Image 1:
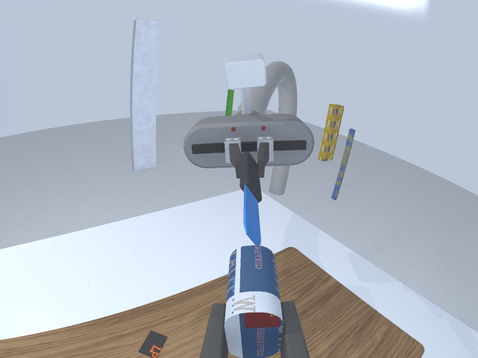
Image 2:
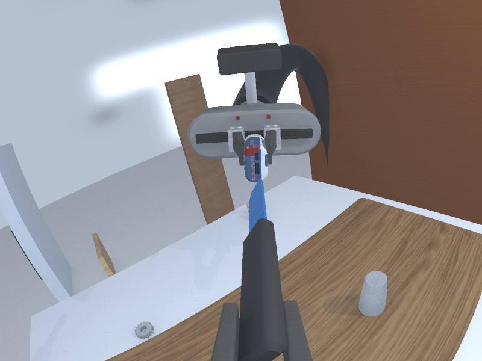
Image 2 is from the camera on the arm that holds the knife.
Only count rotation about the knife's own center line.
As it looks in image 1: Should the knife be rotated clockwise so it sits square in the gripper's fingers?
Yes

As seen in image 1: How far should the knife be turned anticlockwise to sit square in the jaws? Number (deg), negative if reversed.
-30.9

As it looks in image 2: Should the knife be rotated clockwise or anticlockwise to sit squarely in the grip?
Anticlockwise

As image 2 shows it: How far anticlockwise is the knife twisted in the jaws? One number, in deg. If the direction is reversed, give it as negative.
-30.9
